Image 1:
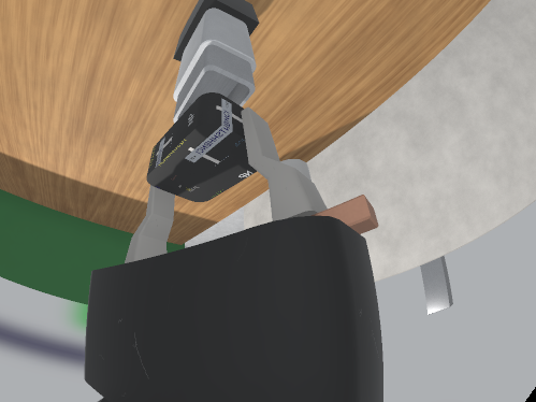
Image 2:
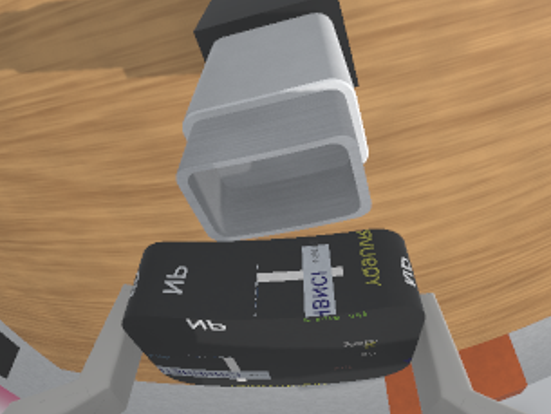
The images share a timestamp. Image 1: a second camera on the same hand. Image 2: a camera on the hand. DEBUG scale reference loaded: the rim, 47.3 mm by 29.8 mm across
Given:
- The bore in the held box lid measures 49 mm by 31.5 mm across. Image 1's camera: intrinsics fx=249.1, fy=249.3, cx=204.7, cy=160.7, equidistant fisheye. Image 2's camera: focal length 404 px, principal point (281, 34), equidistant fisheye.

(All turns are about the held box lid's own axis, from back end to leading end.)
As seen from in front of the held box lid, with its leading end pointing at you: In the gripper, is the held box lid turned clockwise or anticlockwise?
Clockwise
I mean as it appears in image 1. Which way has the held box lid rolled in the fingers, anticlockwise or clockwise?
Anticlockwise
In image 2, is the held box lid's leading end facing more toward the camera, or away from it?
Away
